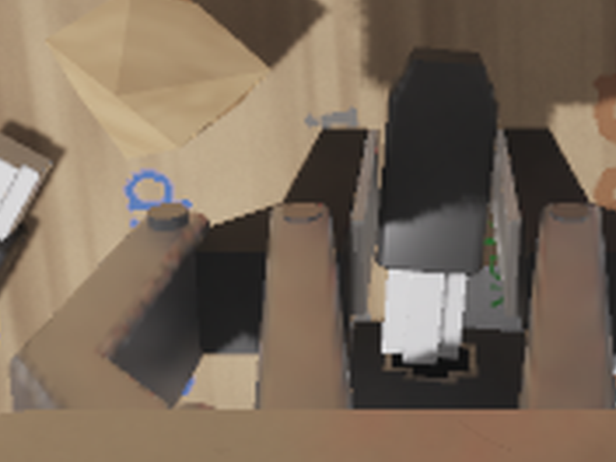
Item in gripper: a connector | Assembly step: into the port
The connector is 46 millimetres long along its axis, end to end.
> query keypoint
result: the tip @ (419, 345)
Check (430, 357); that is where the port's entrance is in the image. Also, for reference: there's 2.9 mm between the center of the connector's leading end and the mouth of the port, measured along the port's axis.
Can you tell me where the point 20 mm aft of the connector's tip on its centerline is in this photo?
(431, 225)
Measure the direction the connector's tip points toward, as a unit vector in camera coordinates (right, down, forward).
[-0.09, 0.97, 0.23]
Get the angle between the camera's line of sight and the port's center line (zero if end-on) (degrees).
59.2
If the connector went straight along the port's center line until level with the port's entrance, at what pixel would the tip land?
(418, 362)
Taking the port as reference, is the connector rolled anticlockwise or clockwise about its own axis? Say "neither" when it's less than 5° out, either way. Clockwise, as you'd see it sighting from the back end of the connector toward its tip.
neither
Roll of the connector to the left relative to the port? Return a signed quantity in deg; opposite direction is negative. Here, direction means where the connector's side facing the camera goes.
0.0
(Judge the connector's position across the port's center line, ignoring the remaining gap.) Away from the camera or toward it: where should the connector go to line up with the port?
Away from it
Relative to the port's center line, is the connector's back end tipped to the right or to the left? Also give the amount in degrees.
0.6° right
